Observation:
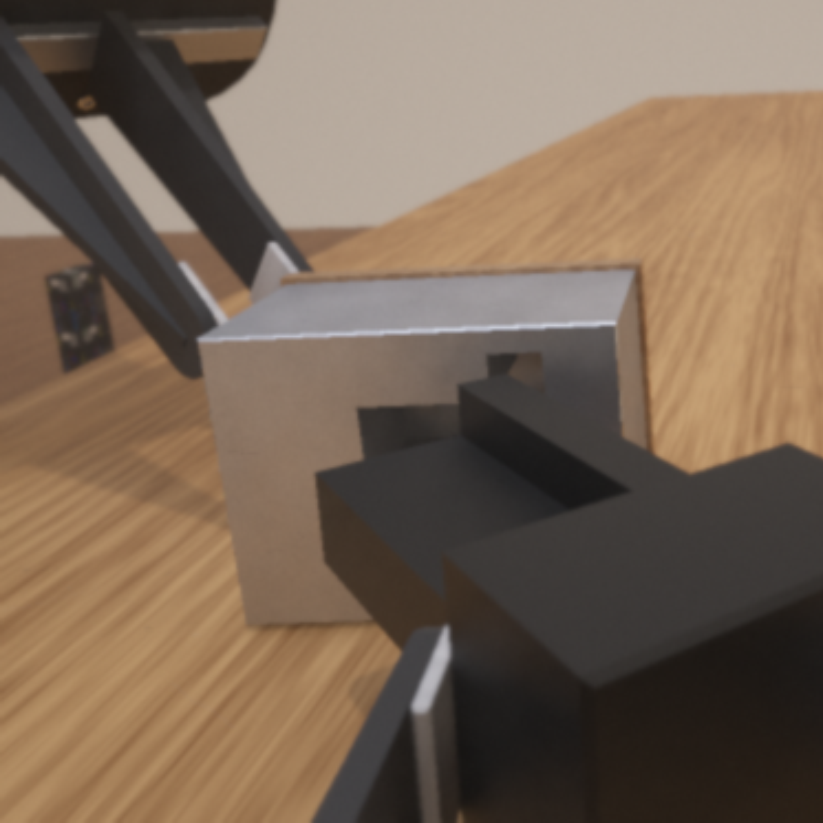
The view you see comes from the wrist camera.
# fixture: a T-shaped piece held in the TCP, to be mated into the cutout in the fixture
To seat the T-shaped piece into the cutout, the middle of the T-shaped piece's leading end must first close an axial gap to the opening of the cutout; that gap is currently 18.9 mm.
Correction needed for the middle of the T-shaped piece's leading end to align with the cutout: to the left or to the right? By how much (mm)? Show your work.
Leading end at (417, 487), cutout at (455, 445)
Gap along the axis ≈ 18.9 mm
Pushed straight in, it lands at (443, 447)
Its miss has a component of 11.8 px to the left
Scale that way ≈ 4.99 px/mm
Offset = 11.8 / 4.99 = 2.4 mm
Answer: 2.4 mm right
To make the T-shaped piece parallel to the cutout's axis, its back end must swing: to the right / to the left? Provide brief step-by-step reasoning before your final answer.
Leading end at (417, 487)
50 mm back along its center line: (553, 600)
If it were straight, that would be at (318, 640)
The difference has a component of 216.0 px to the right
At about 6.99 px/mm, that's 216.0 / 6.99 = 30.9 mm
Its back end leans asin(30.9 / 50) = 38° that way, so its leading end points to the left
Answer: left
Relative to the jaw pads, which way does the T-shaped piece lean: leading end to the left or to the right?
left
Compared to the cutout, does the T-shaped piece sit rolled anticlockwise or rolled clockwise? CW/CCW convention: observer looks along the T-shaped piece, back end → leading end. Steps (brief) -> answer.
Across its leading end, its midline runs from (323, 513) to (502, 463)
Matched to the cutout, that would run from (324, 516) to (502, 460)
So it's rolled about 2° clockwise
Answer: clockwise
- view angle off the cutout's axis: 26°
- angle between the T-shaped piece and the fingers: 37°
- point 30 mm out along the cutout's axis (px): (413, 512)
